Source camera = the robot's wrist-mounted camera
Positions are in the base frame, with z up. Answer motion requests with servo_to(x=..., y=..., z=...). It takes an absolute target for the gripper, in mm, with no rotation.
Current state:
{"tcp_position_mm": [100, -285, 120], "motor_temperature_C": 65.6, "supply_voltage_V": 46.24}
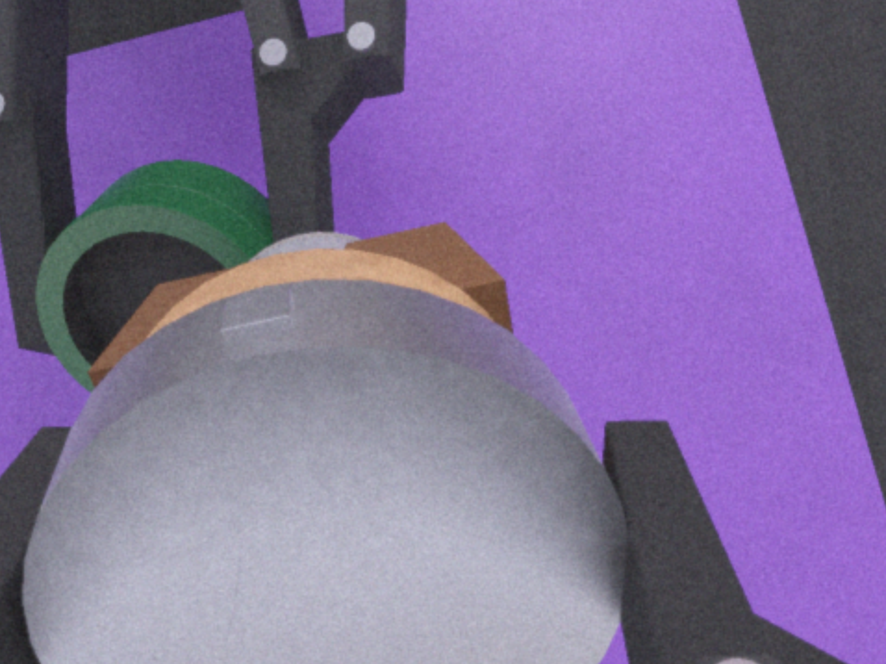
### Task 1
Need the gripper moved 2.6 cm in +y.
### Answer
servo_to(x=100, y=-259, z=120)
